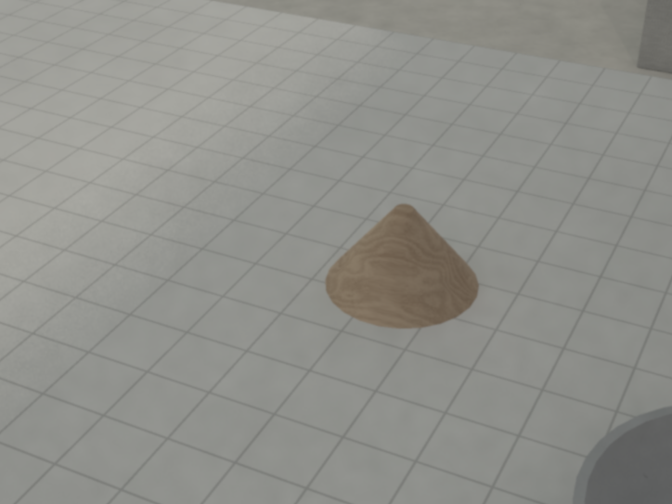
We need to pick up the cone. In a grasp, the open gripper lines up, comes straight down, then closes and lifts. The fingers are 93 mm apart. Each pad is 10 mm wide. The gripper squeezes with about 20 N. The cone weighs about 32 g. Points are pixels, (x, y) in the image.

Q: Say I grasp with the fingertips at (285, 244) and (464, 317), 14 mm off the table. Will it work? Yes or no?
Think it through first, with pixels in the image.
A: Way in: clear.
The fingers overlap it by 6 mm from their tips.
They meet a corner or a slope.
That's too steep for friction to hold.
Answer: No
